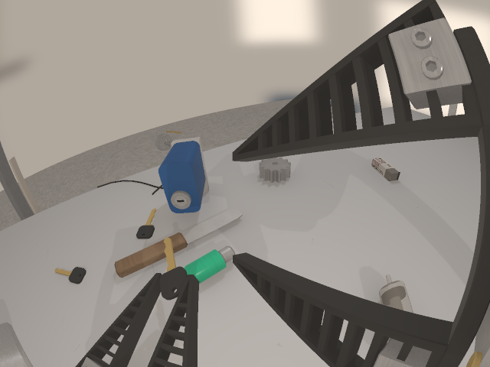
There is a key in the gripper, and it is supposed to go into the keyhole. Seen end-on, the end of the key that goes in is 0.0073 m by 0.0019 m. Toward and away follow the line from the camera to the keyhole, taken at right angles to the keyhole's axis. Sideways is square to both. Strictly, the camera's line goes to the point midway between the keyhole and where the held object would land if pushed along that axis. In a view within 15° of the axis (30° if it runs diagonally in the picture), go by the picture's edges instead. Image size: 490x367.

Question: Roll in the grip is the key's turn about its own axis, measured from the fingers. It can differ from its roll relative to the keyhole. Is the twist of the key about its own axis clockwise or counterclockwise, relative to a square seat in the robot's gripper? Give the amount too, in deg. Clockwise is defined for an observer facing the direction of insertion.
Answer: Can't tell exactly from this view: somewhere between 21° clockwise and 23° counterclockwise. A closer look or another angle would help.

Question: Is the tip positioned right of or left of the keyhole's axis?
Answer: Left

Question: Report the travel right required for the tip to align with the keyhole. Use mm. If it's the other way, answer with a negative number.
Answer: 3

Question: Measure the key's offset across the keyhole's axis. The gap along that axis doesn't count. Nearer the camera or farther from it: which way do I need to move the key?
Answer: Farther from it.

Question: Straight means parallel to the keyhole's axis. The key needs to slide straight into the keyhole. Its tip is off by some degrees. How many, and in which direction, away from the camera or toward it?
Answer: 8 degrees, away from the camera.

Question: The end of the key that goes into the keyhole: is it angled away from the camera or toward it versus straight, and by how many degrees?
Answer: Away from the camera, 8°

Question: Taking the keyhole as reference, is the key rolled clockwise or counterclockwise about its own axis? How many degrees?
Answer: Can't tell exactly from this view: probably between 7° counterclockwise and 52° counterclockwise. A closer look or another angle would help.

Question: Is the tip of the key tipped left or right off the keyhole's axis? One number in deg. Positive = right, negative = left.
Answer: -16

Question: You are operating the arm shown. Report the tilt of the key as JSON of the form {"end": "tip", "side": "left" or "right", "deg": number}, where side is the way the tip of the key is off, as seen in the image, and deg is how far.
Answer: {"end": "tip", "side": "left", "deg": 16}
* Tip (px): [166, 238]
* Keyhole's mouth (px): [180, 201]
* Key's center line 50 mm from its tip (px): [175, 289]
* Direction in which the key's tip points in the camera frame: [-0.37, -0.48, 0.79]
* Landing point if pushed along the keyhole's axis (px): [180, 193]
